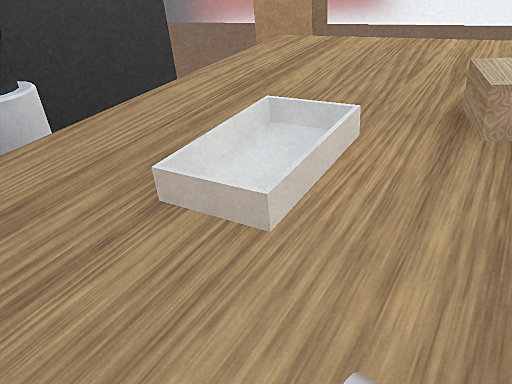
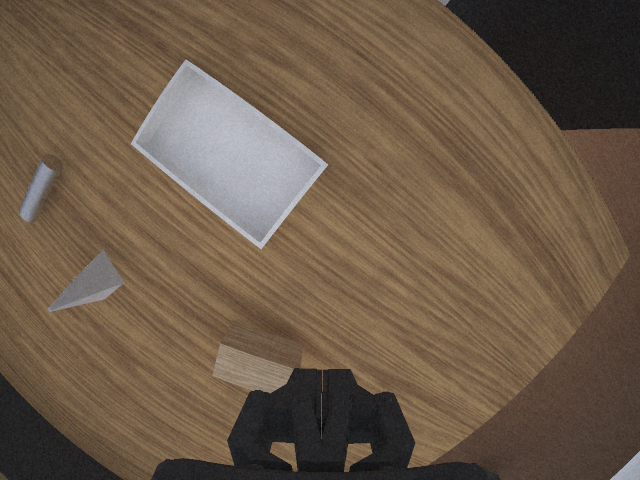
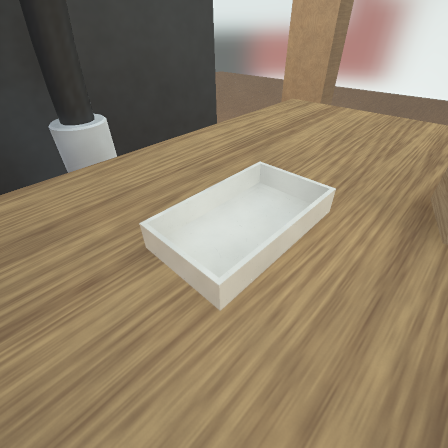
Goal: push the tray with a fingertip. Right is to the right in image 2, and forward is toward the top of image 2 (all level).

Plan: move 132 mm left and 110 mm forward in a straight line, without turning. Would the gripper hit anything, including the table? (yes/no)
no
